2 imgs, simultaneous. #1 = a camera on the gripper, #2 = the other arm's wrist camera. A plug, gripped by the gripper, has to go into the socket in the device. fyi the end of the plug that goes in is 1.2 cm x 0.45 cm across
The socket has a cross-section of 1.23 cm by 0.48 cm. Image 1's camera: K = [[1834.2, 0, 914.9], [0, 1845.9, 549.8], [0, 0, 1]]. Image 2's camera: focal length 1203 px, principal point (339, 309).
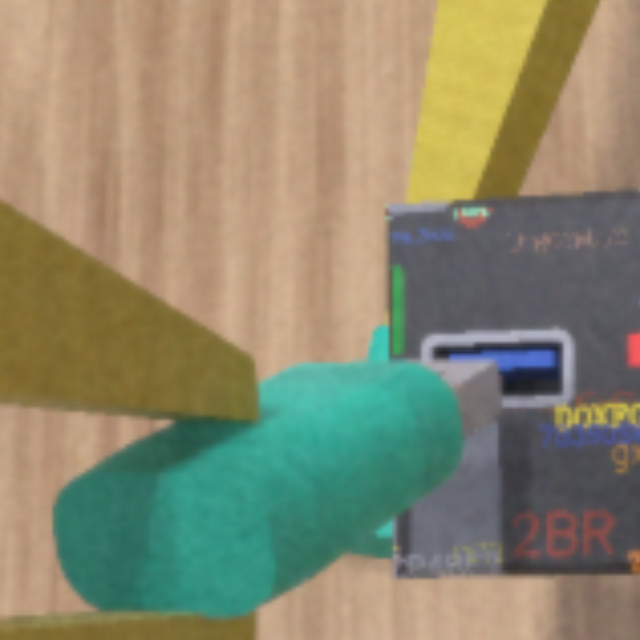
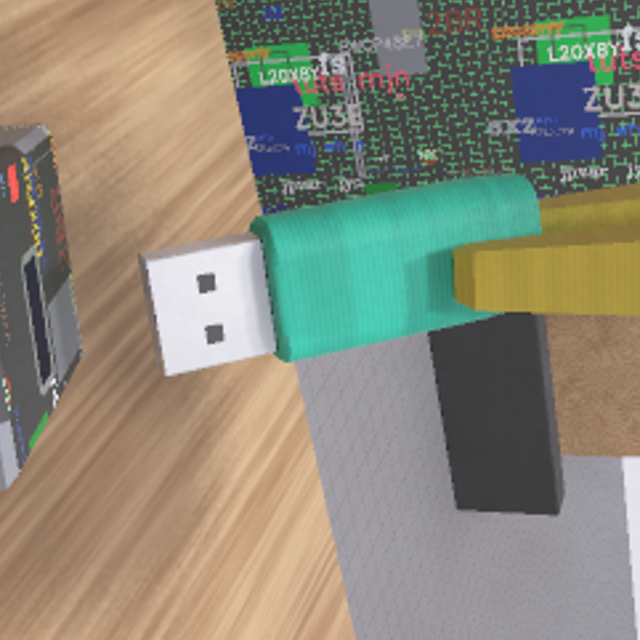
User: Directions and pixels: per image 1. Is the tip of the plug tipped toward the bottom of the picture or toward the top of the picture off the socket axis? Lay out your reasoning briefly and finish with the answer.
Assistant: Tip at (431, 387)
30 mm back along its center line: (253, 492)
If it were straight, that would be at (219, 351)
The difference has a component of 132.6 px toward the bottom of the picture
At about 15.32 px/mm, that's 132.6 / 15.32 = 8.7 mm
Its back end leans asin(8.7 / 30) = 17° that way, so its tip points toward the top of the picture
Final answer: up

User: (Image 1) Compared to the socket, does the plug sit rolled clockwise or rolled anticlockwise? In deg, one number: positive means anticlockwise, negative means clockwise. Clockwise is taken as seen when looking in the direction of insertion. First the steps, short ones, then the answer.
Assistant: Across its tip, its midline runs from (427, 359) to (434, 414)
Matched to the socket, that would run from (426, 359) to (435, 414)
So it's rolled about 2° clockwise
Final answer: -2

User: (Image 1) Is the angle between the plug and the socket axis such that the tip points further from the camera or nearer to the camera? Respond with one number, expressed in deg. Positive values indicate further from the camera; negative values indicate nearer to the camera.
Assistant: 6
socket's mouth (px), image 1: (497, 370)
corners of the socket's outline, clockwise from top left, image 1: (431, 345), (563, 339), (564, 395), (432, 400)
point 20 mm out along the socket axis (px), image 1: (385, 347)
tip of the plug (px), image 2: (150, 315)
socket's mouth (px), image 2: (38, 320)
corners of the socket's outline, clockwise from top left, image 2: (34, 253), (52, 370), (41, 388), (23, 266)
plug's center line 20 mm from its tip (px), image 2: (338, 275)
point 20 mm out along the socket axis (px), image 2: (241, 306)
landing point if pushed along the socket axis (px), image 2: (44, 322)
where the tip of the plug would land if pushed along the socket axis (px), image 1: (487, 396)

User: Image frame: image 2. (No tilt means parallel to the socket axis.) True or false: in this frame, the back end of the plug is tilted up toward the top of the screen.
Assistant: True

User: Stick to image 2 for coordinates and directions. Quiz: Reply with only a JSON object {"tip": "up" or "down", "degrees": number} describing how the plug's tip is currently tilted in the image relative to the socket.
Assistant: {"tip": "down", "degrees": 8}

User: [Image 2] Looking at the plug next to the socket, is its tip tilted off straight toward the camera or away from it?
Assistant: Its tip is tilted off toward the camera.
